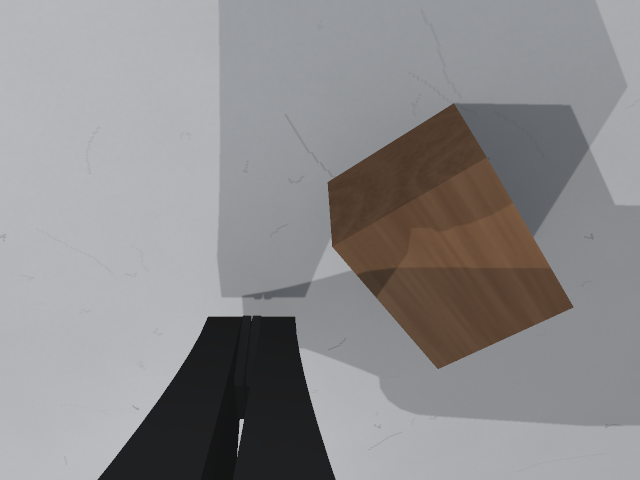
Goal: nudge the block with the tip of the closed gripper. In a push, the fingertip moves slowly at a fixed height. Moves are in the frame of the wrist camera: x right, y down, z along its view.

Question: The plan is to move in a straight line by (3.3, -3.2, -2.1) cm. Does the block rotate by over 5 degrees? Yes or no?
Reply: Yes
